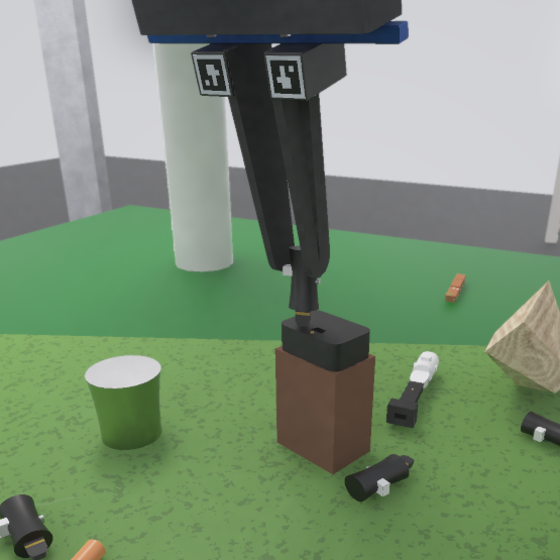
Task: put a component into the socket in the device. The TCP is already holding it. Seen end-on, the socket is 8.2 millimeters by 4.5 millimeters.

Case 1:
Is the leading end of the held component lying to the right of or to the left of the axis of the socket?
Left
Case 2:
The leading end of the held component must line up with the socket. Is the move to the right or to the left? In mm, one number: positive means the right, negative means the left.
8.2
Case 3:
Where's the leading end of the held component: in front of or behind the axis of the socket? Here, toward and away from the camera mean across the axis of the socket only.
Behind
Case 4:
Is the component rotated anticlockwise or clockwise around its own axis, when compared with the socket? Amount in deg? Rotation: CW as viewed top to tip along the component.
Unclear from this view: probably between 1° anticlockwise and 33° anticlockwise. A closer look or another angle would help.
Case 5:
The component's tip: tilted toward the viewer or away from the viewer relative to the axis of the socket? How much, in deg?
5° toward
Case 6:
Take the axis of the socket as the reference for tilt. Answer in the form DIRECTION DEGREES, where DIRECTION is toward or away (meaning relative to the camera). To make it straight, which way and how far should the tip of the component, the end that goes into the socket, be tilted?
away 5
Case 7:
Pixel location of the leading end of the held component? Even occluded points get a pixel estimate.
(303, 325)
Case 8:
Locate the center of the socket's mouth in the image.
(319, 330)
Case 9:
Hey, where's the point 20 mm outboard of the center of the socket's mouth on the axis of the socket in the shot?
(319, 293)
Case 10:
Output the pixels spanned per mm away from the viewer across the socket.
0.8
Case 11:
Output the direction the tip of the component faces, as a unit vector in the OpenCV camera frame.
[-0.03, 0.94, 0.34]
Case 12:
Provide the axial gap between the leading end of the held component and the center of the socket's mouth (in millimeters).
0.3
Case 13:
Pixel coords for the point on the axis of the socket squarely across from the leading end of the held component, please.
(319, 329)
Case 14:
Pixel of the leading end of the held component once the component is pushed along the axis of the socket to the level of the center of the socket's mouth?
(303, 326)
